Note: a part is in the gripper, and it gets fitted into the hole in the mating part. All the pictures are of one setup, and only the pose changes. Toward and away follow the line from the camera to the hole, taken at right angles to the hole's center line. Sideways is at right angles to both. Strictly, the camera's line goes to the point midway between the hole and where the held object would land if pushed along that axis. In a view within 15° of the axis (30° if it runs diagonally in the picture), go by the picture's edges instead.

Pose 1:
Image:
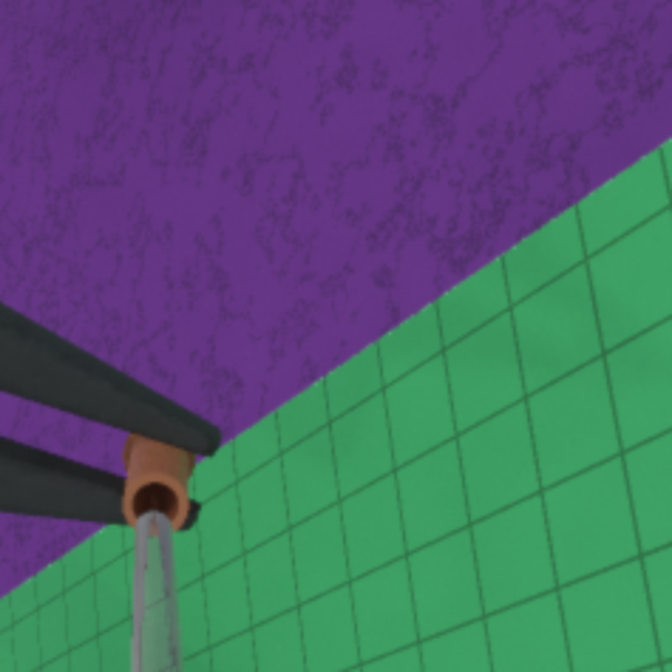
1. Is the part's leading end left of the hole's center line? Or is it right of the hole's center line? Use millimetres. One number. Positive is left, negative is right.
0.0
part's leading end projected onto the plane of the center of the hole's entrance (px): [155, 505]

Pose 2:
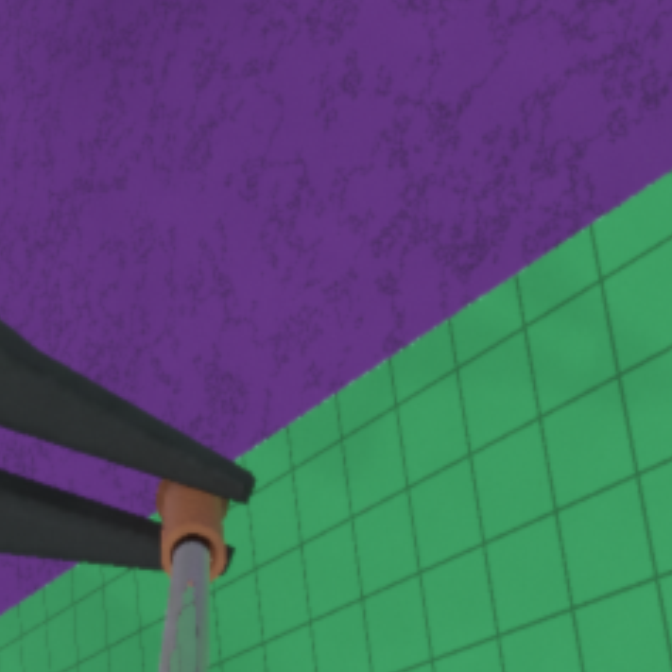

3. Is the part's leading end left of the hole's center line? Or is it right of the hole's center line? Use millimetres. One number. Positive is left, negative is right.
+0.3
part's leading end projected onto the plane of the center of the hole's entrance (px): [191, 538]

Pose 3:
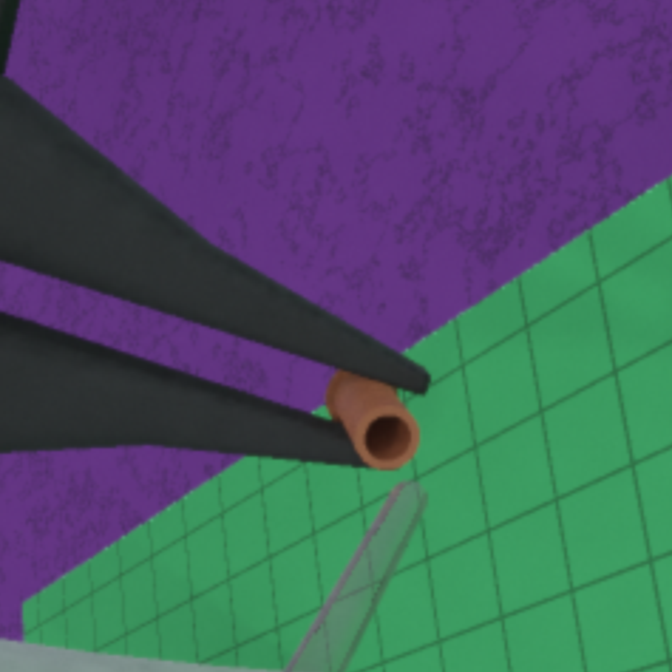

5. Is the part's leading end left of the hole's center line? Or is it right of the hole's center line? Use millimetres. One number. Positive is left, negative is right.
+2.0
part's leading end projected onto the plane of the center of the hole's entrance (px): [387, 461]

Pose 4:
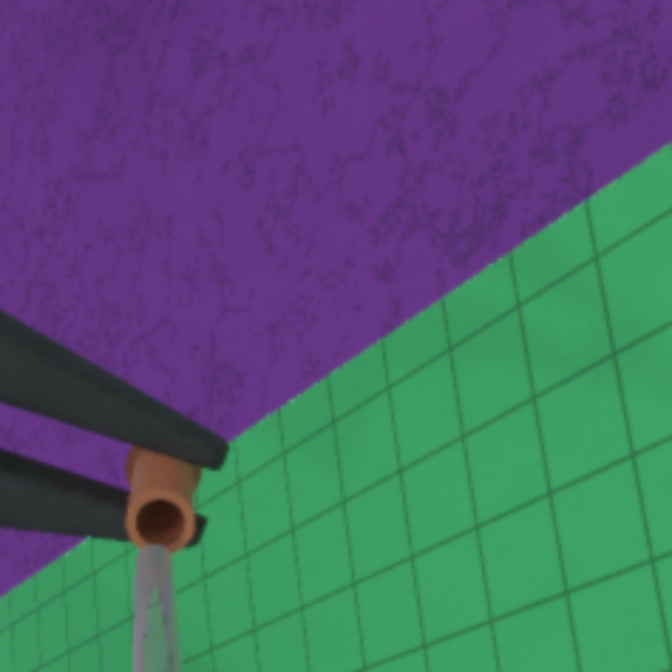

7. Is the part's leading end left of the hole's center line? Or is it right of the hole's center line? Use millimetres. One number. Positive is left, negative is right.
+0.5
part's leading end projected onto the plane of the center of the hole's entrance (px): [154, 554]

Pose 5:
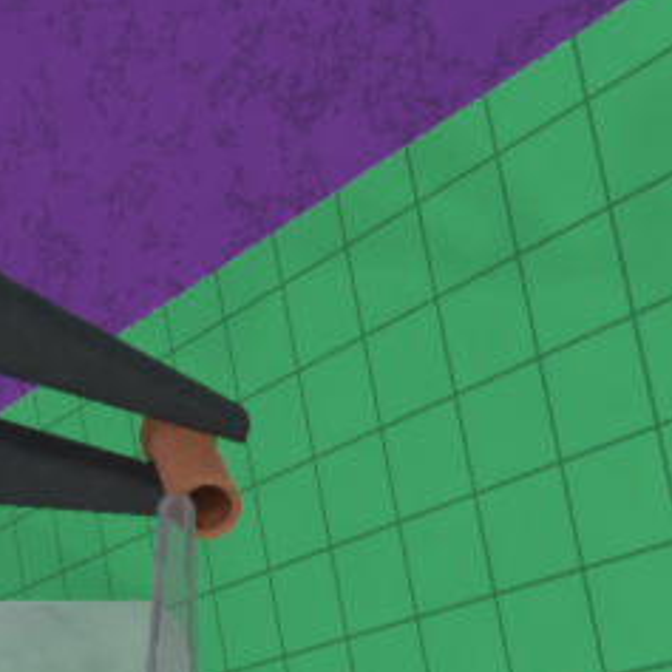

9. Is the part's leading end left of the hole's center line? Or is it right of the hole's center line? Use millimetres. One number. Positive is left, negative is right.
+4.4
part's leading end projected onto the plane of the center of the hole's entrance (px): [175, 507]
